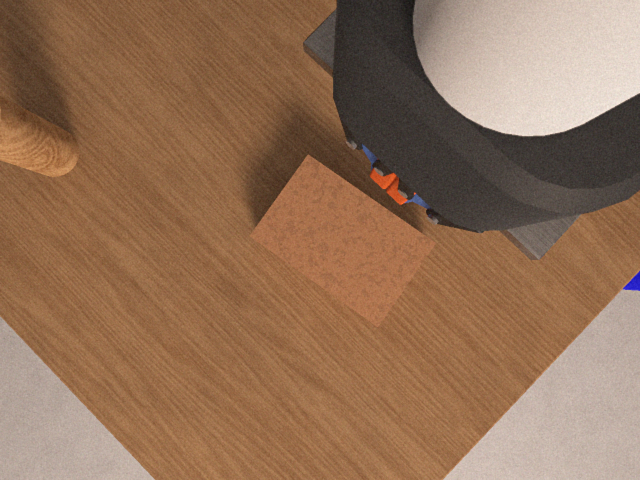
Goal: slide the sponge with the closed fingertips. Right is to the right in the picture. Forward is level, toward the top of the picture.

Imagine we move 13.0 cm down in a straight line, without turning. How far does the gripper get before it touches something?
About 9.5 cm
